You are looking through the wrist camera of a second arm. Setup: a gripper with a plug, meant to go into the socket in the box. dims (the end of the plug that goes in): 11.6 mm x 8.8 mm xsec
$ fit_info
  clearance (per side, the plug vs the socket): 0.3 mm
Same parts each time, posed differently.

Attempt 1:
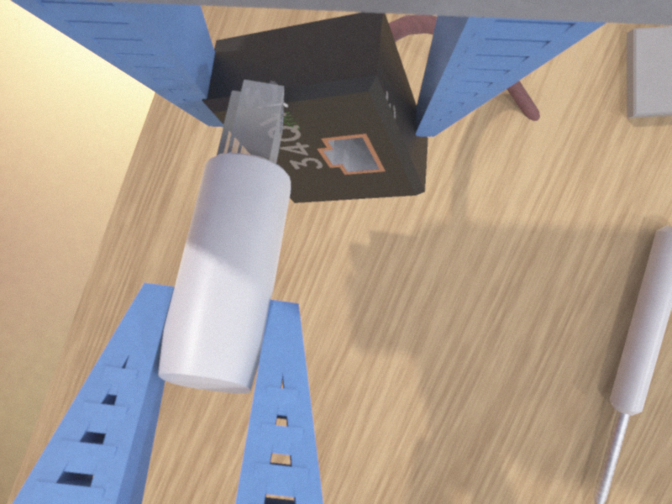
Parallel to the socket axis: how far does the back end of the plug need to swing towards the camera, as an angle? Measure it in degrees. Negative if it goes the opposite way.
-1.8
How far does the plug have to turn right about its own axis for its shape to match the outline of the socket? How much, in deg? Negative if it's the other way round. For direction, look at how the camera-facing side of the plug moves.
-25.7
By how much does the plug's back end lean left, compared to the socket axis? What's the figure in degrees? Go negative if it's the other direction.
0.8
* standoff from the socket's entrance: 1.4 mm

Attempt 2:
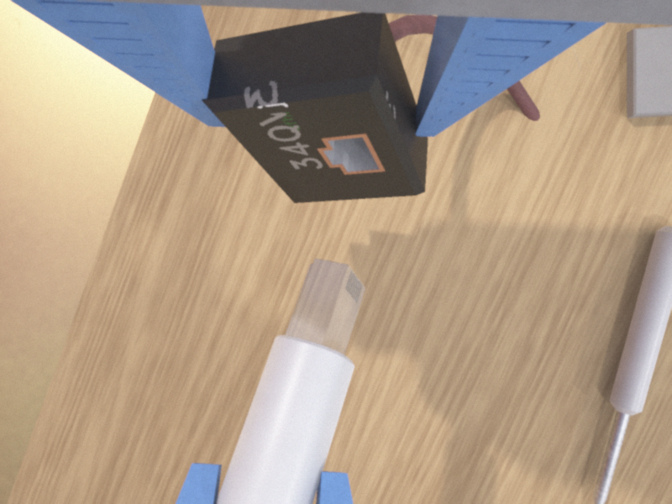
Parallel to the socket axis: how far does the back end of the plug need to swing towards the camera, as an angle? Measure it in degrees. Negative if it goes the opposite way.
1.9
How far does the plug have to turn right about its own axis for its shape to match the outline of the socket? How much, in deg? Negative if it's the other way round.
-1.6
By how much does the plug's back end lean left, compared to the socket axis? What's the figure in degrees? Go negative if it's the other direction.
11.4
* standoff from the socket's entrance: 25.2 mm

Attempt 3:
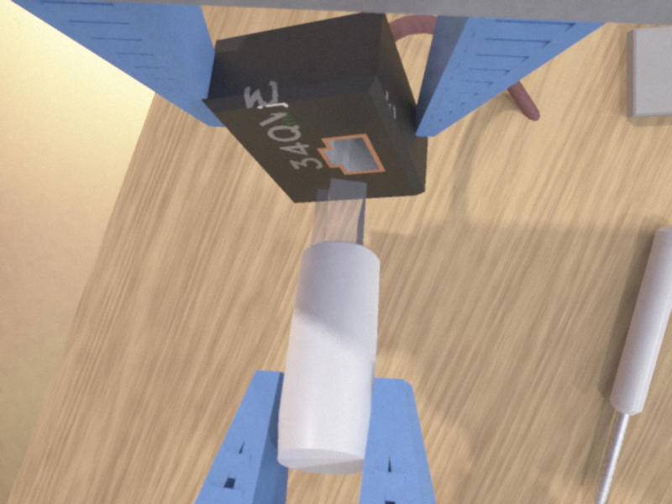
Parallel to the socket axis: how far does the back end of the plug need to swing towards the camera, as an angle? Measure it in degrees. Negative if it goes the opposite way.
-13.8
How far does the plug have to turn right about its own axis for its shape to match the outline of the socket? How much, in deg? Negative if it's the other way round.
-24.9
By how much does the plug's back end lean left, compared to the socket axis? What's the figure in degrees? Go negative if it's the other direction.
-1.3
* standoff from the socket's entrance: 11.1 mm

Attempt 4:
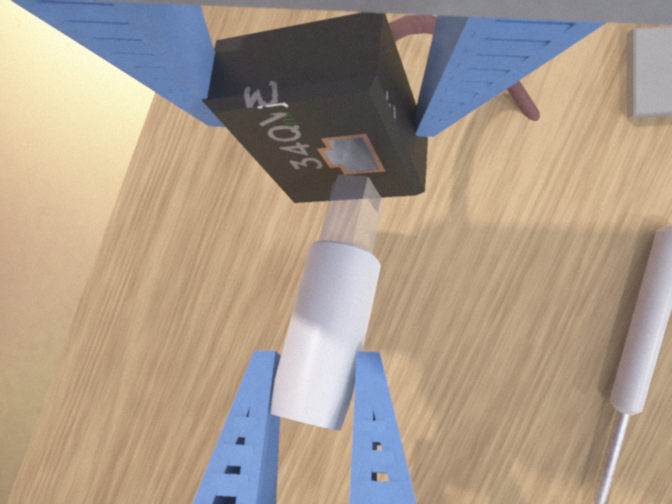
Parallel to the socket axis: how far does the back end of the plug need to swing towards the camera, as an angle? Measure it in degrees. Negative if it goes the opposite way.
3.8
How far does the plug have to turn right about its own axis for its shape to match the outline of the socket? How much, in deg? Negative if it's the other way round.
0.2
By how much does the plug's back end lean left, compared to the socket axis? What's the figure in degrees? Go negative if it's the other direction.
6.8
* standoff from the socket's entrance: 3.9 mm

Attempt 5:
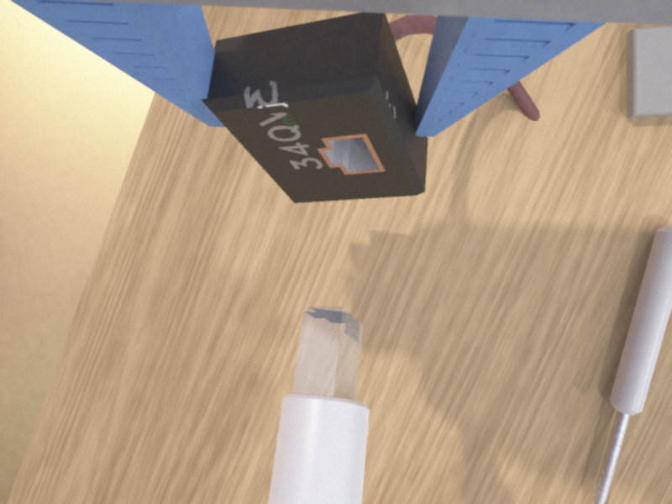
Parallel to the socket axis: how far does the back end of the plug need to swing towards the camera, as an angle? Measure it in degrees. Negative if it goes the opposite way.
0.0
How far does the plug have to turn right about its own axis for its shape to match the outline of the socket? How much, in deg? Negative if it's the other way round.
0.0
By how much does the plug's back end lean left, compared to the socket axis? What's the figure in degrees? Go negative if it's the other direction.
0.0
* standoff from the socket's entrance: 33.5 mm

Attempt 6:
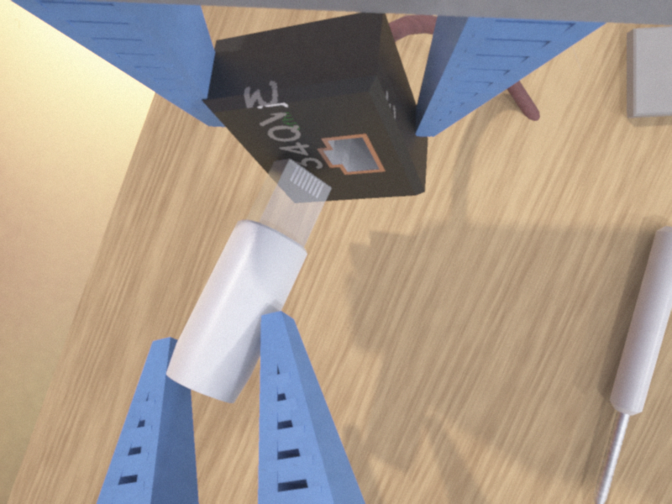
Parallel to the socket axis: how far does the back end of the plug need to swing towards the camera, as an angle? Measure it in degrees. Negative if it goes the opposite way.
9.0
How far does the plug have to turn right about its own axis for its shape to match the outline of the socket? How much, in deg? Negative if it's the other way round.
30.5
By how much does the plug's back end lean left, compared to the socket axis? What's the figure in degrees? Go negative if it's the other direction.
16.8
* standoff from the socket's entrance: 2.0 mm

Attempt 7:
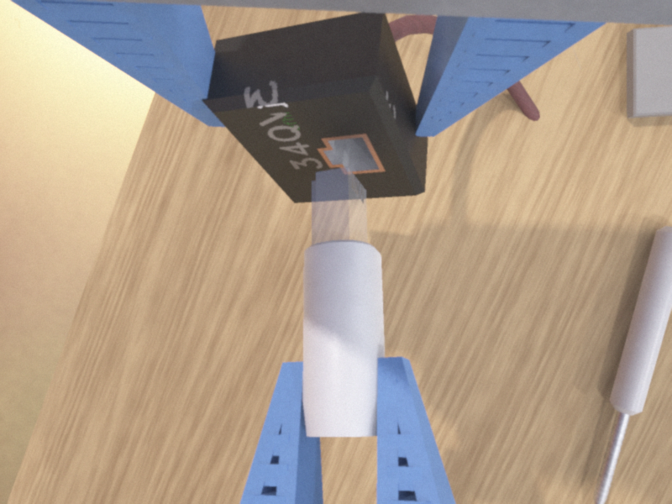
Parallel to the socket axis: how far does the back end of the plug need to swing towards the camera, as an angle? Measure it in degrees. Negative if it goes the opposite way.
3.1
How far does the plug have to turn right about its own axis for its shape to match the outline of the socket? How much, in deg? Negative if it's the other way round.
0.0
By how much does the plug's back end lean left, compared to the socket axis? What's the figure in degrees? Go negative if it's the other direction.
-7.0
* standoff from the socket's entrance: 5.7 mm

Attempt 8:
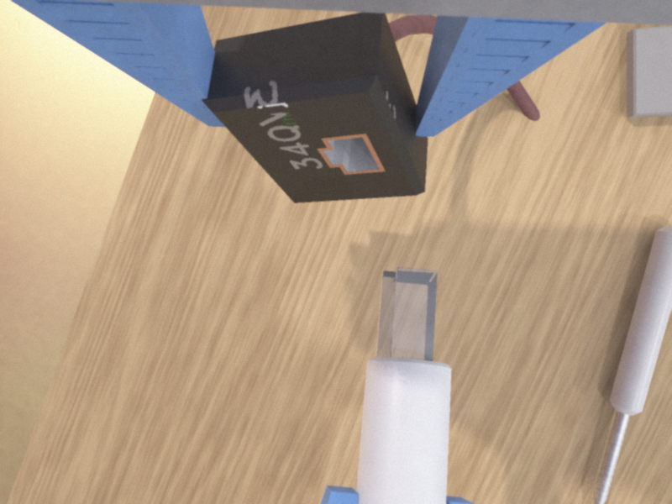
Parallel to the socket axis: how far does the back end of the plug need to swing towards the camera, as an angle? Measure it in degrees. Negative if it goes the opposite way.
4.9
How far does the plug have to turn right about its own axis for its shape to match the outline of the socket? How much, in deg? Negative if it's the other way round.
-18.6
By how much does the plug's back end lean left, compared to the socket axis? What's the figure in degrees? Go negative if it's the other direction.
-0.4
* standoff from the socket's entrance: 26.2 mm
